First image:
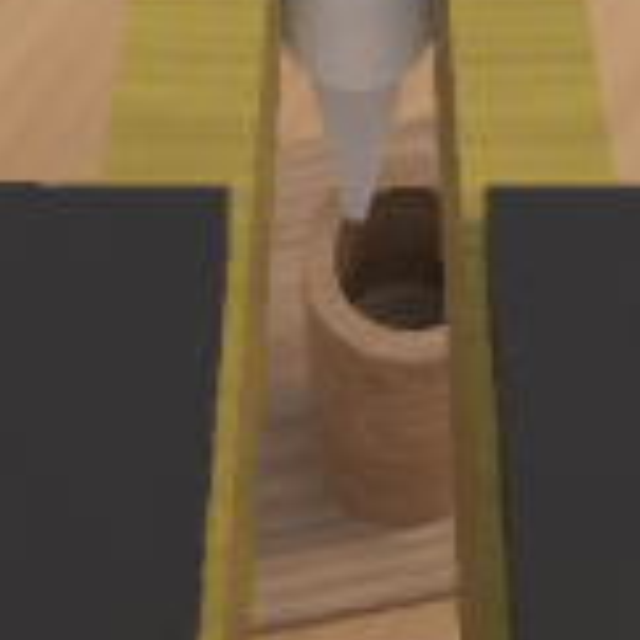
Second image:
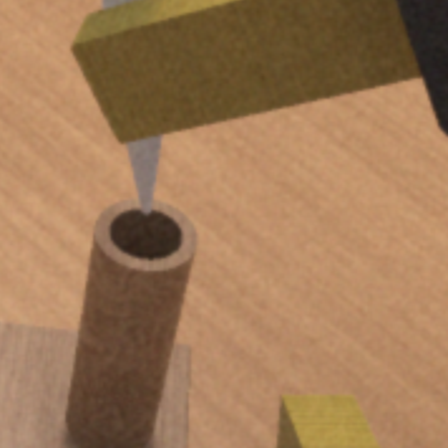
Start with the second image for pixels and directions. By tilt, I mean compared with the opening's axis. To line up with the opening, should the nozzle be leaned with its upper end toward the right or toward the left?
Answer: Its upper end should be leaned toward the right.
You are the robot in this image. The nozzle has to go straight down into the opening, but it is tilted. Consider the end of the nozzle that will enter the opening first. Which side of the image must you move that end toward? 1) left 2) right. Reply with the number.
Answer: 1
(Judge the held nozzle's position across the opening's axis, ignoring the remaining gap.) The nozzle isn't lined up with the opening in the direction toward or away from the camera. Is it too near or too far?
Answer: Too near
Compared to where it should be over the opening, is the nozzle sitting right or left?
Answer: left
